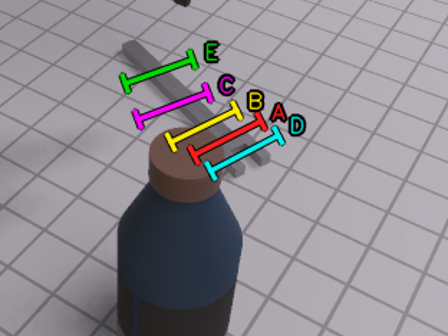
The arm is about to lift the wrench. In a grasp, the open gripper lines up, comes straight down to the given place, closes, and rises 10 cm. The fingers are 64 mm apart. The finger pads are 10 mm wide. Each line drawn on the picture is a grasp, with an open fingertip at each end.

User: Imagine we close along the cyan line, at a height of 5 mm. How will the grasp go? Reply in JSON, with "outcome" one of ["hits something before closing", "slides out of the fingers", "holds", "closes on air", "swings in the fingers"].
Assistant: {"outcome": "holds"}
